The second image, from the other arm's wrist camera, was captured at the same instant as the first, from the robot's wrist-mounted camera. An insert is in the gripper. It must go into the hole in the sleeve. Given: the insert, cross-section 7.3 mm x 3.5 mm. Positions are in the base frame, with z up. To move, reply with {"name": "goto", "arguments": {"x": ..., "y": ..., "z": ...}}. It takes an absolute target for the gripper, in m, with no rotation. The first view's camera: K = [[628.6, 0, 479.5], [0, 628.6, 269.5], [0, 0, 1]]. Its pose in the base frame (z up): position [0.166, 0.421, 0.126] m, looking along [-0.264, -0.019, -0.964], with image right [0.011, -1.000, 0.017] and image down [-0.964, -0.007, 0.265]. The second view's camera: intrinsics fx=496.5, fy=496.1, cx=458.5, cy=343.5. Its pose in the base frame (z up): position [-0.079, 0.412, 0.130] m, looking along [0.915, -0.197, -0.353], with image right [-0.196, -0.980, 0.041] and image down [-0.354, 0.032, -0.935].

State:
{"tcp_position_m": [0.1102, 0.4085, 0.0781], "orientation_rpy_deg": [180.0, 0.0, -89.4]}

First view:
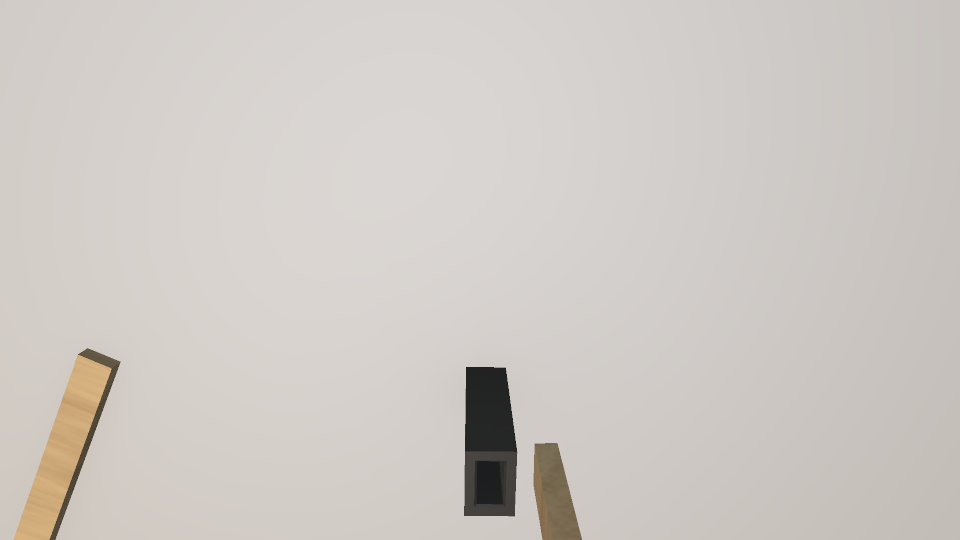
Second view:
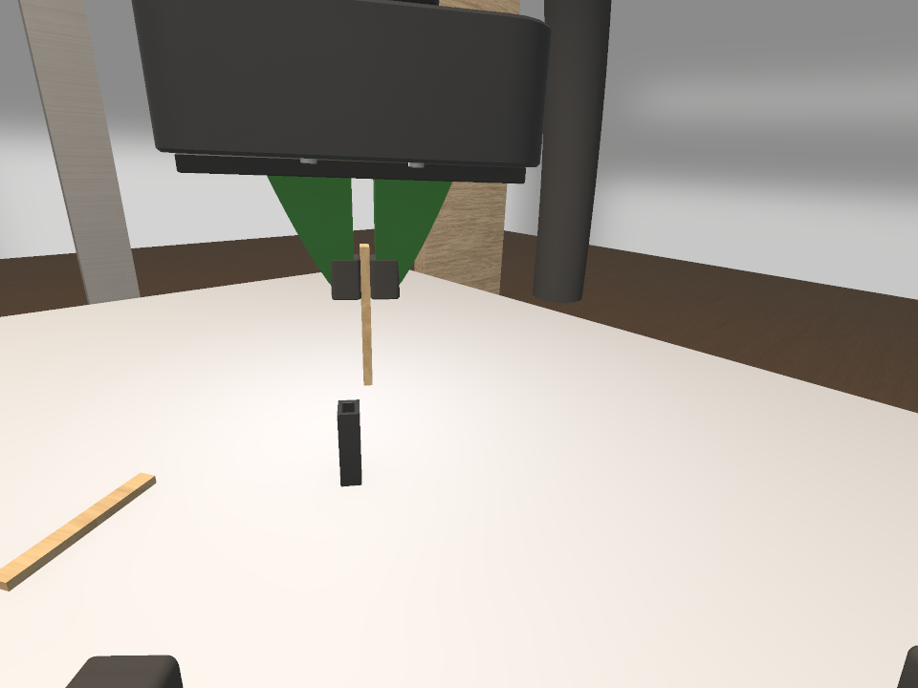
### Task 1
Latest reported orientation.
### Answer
[180.0, 0.0, -89.4]
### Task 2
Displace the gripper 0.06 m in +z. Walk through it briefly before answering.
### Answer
Now at [0.1102, 0.4085, 0.0781]
Move by [0.0000, 0.0000, 0.0600]
x: 0.1102 + 0.0000 = 0.1102
y: 0.4085 + 0.0000 = 0.4085
z: 0.0781 + 0.0600 = 0.1381
Answer: {"name": "goto", "arguments": {"x": 0.1102, "y": 0.4085, "z": 0.1381}}
